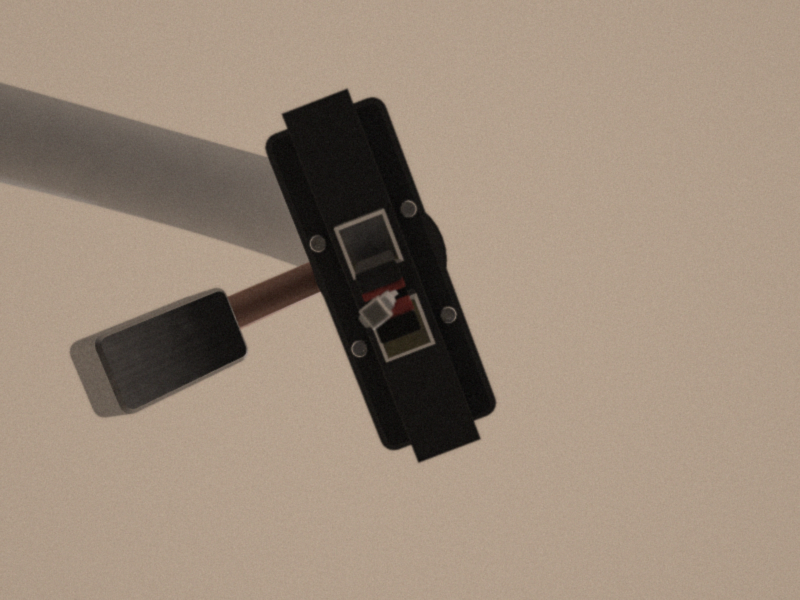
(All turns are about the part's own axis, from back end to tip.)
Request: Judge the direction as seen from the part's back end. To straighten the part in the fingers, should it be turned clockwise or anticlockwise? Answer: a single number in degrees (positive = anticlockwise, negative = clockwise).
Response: 18
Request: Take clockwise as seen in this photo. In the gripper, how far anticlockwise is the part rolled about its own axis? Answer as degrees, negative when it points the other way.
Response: 18
